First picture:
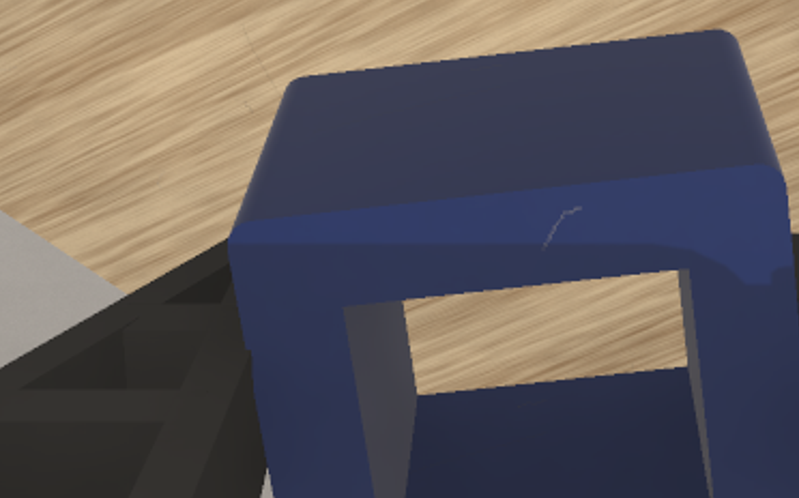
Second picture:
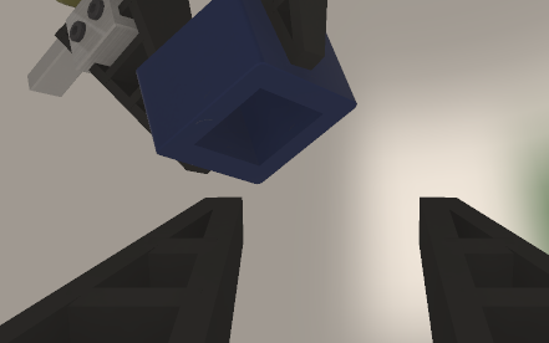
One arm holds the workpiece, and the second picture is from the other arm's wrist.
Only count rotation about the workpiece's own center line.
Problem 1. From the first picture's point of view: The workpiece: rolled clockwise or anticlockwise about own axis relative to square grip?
Anticlockwise

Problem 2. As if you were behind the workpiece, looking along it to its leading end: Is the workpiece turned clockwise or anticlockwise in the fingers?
Anticlockwise

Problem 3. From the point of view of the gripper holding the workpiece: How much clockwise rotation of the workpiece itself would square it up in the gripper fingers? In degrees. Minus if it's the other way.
7

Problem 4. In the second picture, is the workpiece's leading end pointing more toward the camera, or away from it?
Toward

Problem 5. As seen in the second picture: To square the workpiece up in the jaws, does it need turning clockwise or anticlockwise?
Anticlockwise
